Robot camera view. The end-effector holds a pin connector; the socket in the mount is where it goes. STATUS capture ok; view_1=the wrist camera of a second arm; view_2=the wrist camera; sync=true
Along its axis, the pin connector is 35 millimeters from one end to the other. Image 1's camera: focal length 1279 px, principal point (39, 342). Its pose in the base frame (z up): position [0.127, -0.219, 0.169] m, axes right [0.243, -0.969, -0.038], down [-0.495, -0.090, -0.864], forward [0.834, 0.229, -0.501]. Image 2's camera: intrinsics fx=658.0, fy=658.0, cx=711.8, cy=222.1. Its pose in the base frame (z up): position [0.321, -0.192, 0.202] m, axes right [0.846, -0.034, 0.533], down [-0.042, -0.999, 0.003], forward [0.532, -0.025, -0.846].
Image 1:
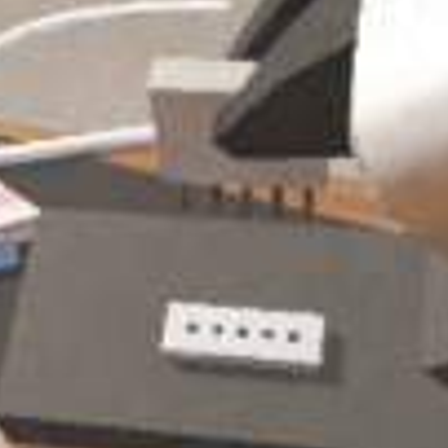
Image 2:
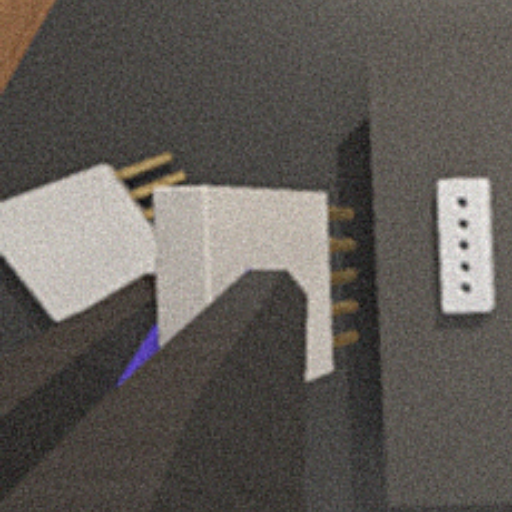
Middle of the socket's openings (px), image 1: (242, 332)
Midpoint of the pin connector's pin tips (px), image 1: (247, 209)
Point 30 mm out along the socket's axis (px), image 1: (239, 254)
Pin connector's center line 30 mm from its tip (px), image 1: (241, 97)
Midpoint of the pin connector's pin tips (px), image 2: (350, 275)
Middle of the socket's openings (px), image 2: (462, 246)
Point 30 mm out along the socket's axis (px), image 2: (403, 255)
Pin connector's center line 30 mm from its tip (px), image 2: (214, 298)
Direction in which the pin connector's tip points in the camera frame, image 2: [-0.01, -0.01, 1.00]
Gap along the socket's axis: 47 mm
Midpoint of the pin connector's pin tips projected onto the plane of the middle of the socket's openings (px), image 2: (458, 254)
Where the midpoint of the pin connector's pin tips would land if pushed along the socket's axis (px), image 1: (252, 338)

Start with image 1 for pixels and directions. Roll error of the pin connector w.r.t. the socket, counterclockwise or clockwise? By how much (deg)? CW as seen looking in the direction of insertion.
0°

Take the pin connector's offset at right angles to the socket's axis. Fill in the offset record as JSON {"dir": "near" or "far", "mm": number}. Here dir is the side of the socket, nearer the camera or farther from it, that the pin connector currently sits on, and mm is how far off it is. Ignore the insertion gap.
{"dir": "near", "mm": 1}

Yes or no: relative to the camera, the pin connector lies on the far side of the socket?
No

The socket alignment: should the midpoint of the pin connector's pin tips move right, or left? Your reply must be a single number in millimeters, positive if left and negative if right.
2

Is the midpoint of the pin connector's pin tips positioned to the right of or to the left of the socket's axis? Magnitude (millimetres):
Right, 2 mm

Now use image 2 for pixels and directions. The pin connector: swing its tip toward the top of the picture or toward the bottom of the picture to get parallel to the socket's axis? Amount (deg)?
Up, 1°

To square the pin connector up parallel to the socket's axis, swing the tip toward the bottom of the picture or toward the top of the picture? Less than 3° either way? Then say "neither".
neither

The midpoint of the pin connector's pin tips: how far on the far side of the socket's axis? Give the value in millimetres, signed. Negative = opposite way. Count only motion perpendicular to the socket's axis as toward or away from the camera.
1

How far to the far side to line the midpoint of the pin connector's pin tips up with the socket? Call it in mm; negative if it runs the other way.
-1
